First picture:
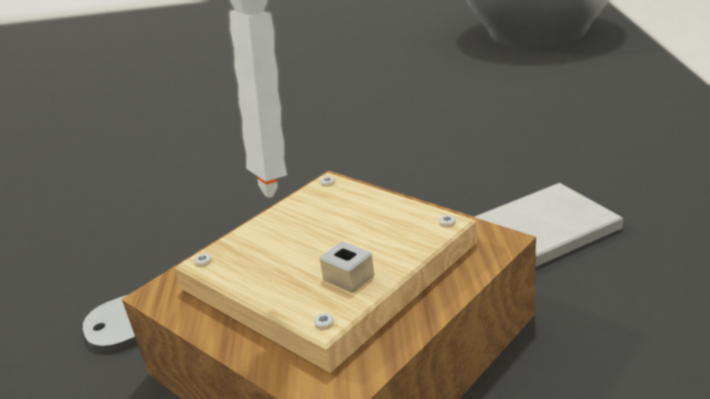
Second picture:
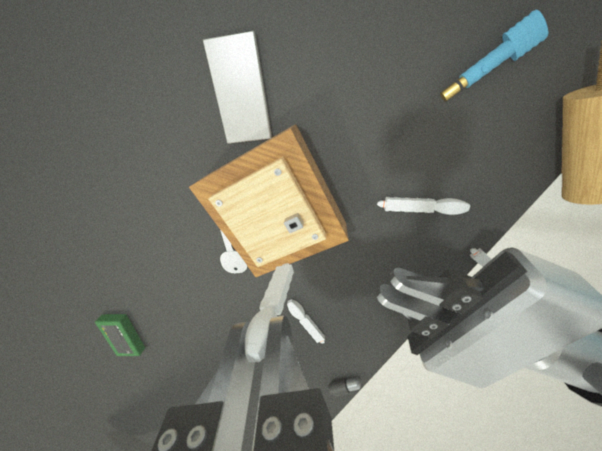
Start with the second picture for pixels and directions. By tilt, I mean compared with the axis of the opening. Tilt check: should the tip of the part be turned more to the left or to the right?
left
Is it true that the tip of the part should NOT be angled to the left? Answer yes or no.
no
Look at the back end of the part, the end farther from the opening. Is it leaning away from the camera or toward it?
Toward it
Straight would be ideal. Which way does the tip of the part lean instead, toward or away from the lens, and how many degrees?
Away from the lens, 5°
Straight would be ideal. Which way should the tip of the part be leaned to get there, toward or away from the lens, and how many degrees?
Toward the lens, 5°
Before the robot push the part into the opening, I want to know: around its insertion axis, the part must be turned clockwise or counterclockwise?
Counterclockwise
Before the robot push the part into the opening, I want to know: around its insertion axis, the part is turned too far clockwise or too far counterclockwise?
Too far clockwise
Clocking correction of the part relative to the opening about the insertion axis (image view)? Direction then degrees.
CCW 14 deg
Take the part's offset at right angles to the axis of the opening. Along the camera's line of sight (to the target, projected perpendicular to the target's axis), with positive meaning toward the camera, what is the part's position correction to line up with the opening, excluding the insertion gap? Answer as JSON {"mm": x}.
{"mm": 14.8}
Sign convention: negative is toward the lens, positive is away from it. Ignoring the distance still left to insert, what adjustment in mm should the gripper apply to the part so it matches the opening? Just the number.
-14.8
